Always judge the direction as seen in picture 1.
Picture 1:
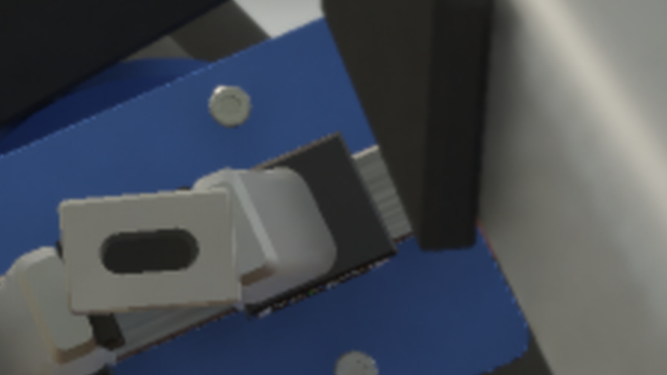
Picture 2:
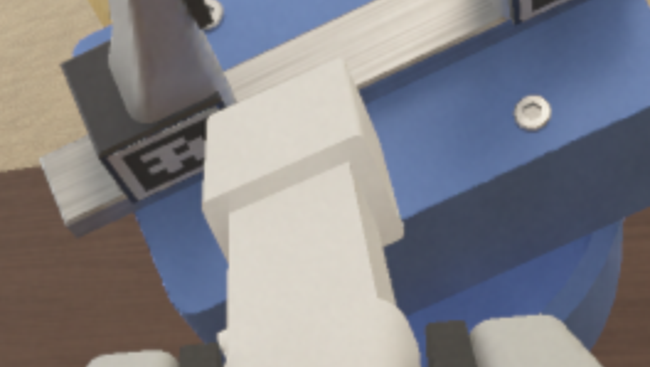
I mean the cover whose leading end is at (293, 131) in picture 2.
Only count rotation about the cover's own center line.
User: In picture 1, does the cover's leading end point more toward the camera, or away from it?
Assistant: toward
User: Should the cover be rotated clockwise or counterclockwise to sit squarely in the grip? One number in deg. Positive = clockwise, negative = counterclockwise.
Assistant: -19
